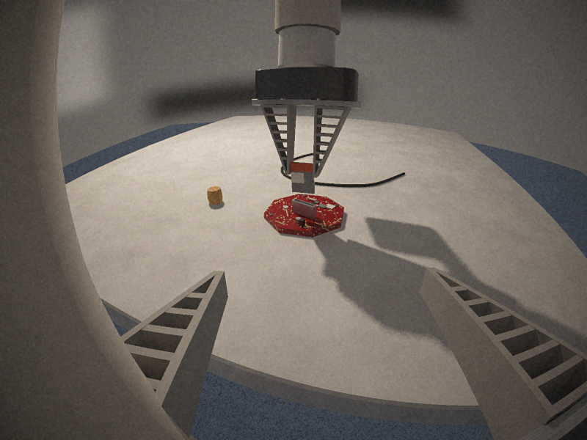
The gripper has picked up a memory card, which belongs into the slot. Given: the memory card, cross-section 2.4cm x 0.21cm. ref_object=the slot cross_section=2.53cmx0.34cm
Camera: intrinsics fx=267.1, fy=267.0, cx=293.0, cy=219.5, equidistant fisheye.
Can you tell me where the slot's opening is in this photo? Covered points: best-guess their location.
(303, 202)
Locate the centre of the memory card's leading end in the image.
(303, 192)
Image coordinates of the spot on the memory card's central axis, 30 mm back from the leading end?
(302, 164)
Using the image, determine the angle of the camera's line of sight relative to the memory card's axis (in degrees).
68°
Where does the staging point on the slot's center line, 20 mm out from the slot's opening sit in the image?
(304, 184)
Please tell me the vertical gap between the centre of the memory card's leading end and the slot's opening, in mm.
12 mm
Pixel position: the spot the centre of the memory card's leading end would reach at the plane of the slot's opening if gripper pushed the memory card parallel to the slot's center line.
(303, 203)
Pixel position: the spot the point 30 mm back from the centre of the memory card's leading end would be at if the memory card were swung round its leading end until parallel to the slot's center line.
(303, 164)
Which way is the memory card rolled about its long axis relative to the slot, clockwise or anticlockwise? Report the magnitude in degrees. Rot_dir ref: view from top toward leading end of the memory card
anticlockwise, 17°
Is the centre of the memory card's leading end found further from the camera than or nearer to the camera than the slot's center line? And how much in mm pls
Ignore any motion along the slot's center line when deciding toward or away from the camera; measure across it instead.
Unclear from this view: somewhere between 7 mm nearer and 3 mm further. I'd look again from closer, or from another side.
